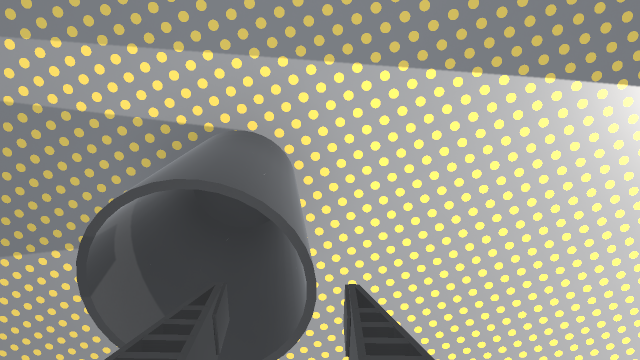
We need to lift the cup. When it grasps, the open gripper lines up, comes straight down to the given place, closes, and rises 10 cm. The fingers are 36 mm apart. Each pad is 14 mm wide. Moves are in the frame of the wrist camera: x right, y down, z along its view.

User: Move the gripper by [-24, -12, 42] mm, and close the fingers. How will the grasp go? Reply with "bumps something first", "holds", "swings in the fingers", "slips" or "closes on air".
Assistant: bumps something first

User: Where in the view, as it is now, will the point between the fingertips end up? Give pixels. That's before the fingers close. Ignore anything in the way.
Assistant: [233, 244]

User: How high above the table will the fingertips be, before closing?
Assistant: 71 mm
